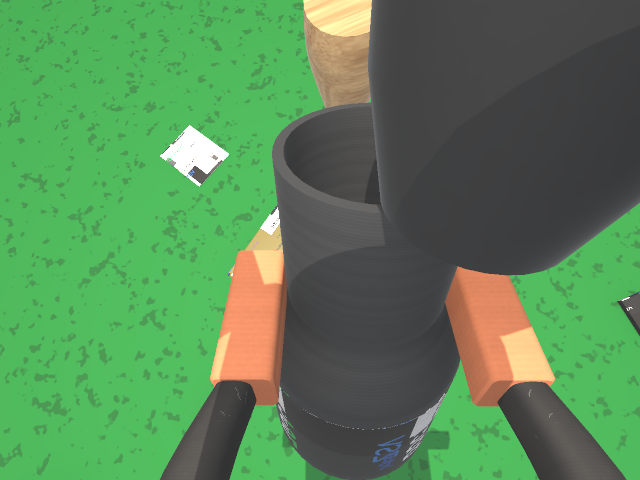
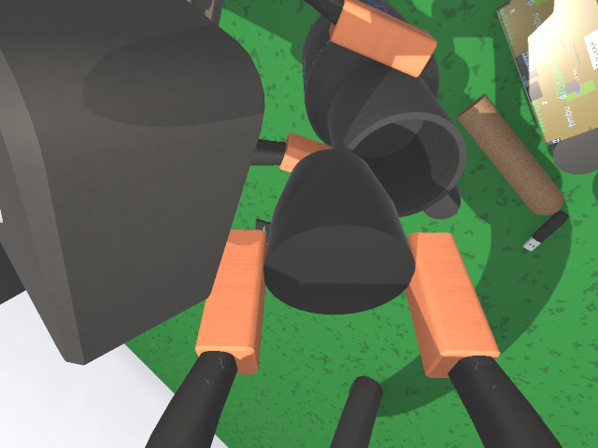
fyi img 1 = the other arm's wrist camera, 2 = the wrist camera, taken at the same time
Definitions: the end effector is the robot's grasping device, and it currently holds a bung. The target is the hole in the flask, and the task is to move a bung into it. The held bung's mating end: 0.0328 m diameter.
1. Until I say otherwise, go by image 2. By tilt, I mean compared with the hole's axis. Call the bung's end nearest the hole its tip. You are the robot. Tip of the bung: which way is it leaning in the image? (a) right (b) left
a
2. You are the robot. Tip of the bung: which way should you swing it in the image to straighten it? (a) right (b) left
b
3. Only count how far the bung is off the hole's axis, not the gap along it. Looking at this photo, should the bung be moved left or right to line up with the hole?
It should be moved right.
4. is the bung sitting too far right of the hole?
no
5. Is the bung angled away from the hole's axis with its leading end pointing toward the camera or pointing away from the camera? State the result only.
Toward
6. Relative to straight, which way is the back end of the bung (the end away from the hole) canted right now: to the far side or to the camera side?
Far side
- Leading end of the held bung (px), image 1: (473, 205)
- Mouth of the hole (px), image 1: (379, 146)
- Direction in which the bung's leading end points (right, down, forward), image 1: [-0.03, 0.71, 0.70]
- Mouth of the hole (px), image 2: (400, 172)
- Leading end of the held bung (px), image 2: (330, 184)
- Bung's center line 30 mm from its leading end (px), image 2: (336, 264)
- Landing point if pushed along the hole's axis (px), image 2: (329, 182)
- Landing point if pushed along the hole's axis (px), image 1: (471, 211)
